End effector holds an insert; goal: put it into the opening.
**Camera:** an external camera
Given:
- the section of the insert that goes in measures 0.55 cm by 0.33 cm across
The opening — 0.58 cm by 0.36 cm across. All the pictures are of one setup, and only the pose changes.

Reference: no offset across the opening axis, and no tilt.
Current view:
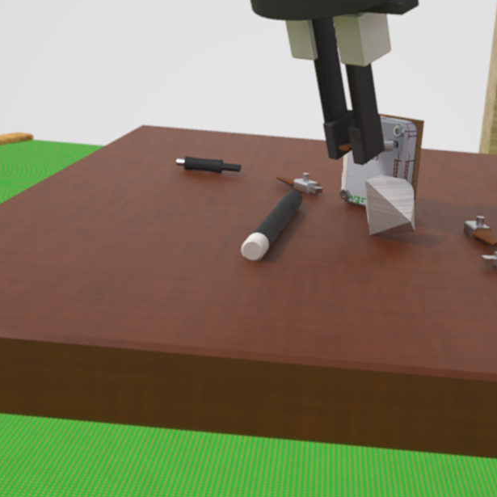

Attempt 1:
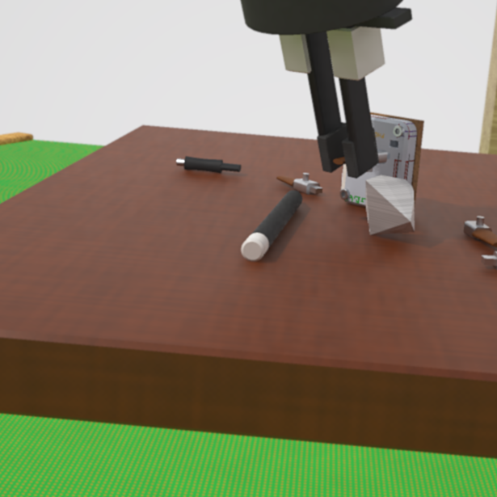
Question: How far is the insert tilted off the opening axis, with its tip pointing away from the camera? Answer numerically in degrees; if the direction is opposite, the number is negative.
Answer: 0
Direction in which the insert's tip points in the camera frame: [0.66, -0.14, 0.74]

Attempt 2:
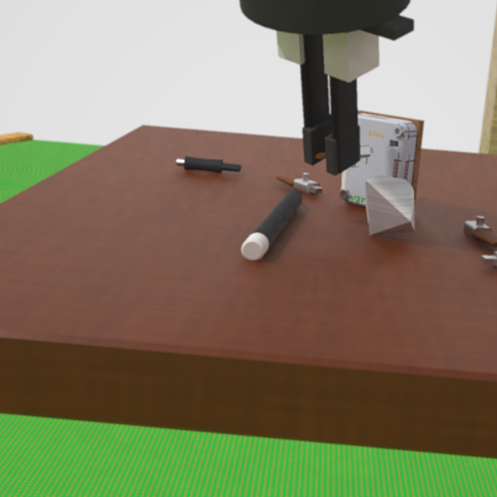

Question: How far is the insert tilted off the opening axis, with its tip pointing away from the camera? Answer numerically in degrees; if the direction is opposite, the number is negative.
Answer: 2
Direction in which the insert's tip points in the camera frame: [0.64, -0.12, 0.76]

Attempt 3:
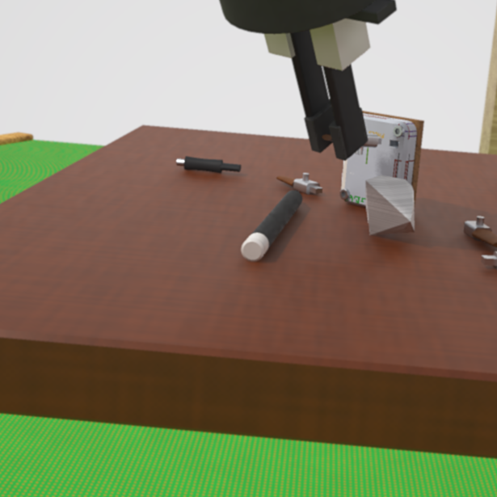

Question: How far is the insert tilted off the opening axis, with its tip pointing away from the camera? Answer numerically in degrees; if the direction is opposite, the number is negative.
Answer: 0
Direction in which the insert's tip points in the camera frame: [0.67, -0.03, 0.74]

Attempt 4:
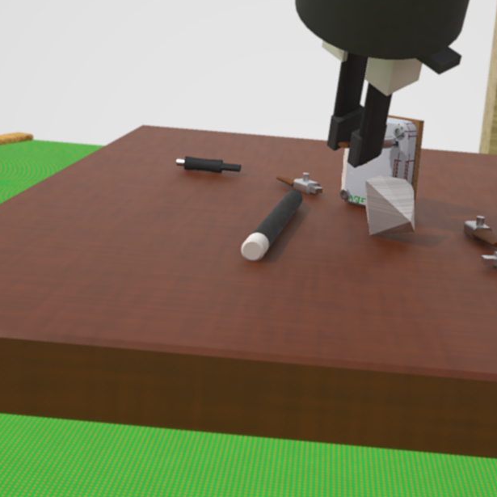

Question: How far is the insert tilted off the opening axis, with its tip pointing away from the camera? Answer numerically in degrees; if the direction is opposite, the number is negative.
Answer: 0
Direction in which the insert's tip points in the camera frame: [0.67, -0.13, 0.73]

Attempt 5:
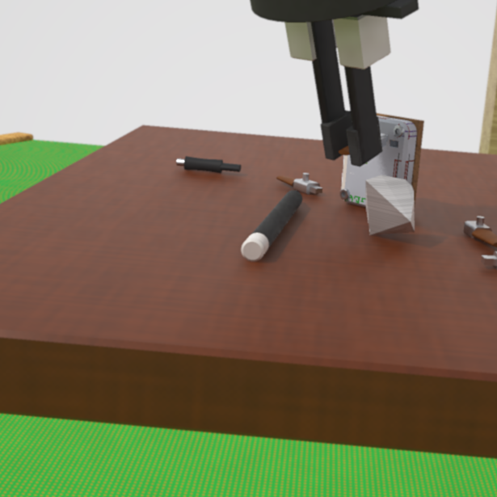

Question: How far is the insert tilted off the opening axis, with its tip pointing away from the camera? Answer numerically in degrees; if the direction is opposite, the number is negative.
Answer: 7
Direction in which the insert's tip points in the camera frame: [0.56, -0.26, 0.79]

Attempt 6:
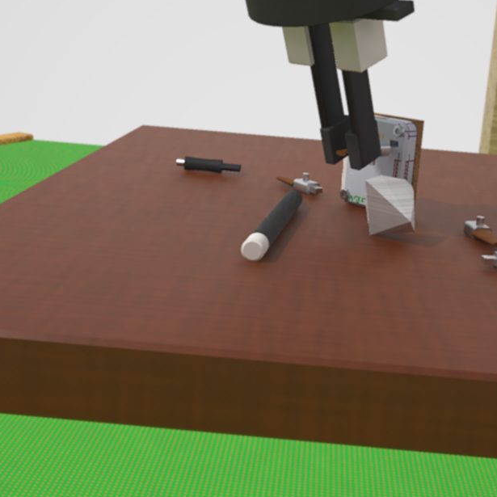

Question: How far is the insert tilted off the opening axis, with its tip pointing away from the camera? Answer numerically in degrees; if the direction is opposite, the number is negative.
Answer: 0
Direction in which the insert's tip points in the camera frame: [0.67, -0.11, 0.74]

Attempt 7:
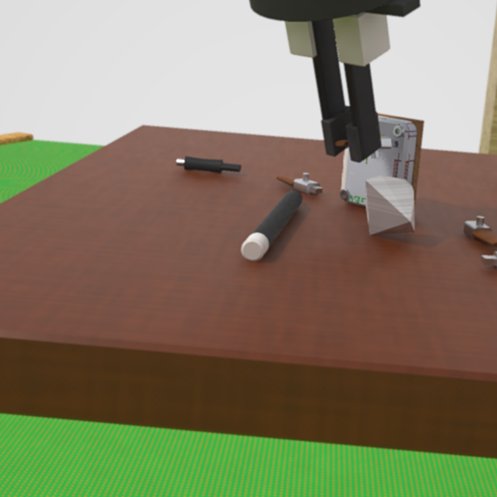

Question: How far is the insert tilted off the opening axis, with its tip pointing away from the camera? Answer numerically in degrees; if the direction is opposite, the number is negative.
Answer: -2
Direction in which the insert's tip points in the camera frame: [0.69, -0.05, 0.72]
